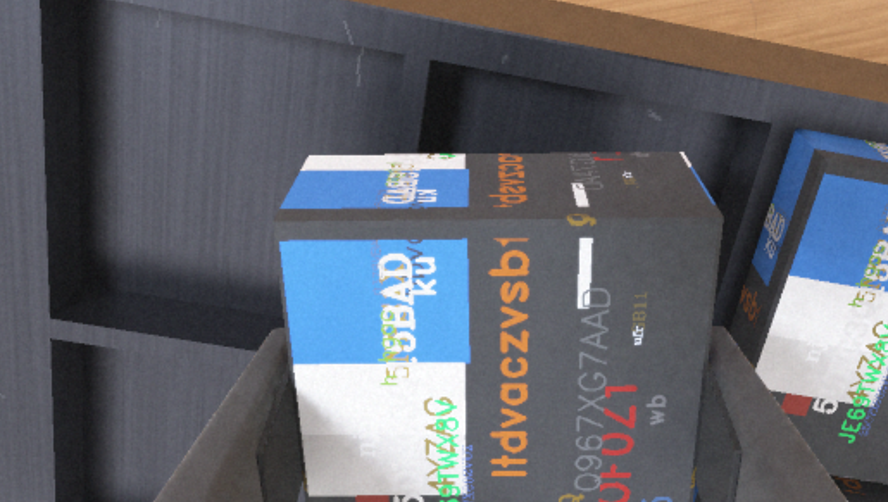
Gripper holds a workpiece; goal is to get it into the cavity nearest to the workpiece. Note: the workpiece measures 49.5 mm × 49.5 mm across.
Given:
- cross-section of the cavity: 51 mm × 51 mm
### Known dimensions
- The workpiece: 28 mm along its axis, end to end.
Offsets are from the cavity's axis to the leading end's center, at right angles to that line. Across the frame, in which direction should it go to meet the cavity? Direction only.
right

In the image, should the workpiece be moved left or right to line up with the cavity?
Right

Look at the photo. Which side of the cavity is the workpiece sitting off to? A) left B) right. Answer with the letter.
A

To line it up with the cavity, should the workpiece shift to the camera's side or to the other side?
the camera's side

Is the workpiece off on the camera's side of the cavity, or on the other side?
the other side

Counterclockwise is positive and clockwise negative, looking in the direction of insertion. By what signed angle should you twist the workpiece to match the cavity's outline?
-11°
